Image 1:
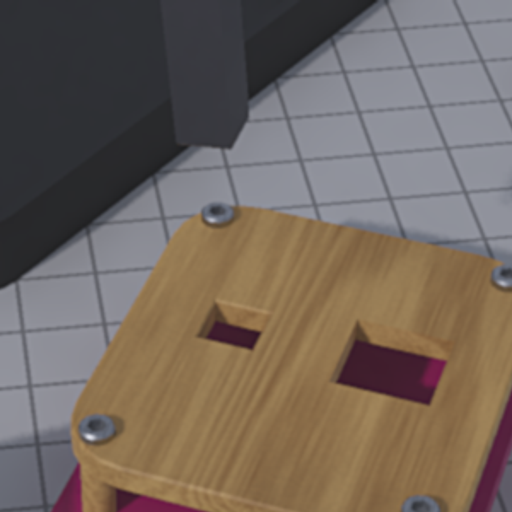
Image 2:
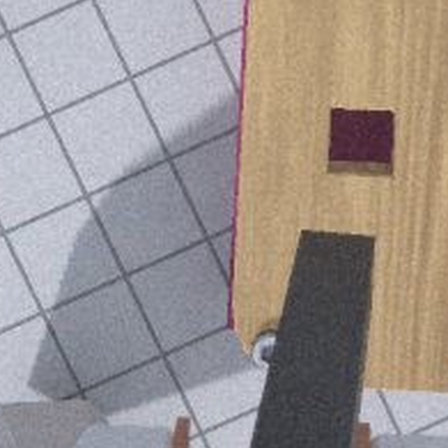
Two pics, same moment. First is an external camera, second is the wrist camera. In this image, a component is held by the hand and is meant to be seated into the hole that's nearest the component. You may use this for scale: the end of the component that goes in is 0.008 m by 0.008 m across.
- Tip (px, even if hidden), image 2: (337, 266)
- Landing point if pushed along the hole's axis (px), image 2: (331, 141)
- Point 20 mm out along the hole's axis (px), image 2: (369, 210)
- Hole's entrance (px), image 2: (362, 142)
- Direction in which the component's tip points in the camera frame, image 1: [0.13, 0.71, 0.69]
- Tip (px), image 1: (213, 133)
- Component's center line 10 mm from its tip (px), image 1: (207, 70)
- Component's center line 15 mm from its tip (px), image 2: (323, 343)
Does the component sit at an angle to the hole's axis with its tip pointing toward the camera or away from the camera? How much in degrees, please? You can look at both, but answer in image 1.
Toward, 1.3°
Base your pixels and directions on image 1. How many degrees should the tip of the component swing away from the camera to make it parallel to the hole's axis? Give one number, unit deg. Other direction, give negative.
1.3
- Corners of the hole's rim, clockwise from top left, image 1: (215, 300), (271, 313), (253, 349), (196, 336)
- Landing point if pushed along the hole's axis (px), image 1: (208, 318)
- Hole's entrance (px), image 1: (234, 324)
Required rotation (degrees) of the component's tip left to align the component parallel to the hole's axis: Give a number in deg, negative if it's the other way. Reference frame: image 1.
6.0
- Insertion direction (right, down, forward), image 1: [0.03, 0.69, 0.72]
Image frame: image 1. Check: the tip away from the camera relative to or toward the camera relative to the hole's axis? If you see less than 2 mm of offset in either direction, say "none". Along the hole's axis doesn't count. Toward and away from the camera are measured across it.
none
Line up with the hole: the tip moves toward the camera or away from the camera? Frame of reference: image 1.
Toward
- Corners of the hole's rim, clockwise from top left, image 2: (331, 108), (397, 111), (393, 175), (327, 172)
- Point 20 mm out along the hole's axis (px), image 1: (238, 217)
